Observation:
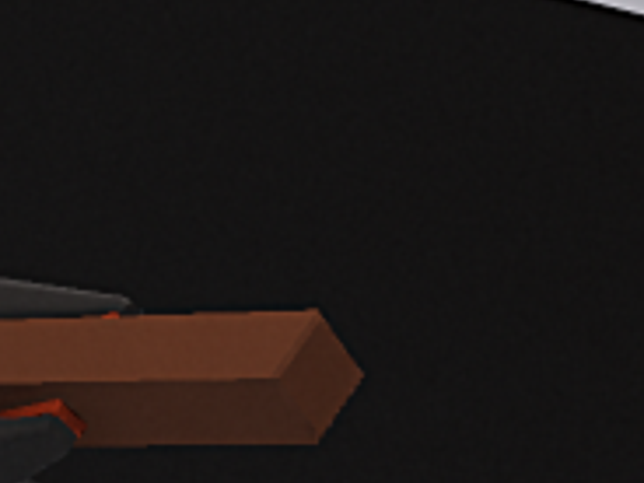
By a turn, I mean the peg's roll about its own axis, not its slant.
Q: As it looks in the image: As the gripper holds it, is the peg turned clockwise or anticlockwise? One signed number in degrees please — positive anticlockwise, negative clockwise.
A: -4
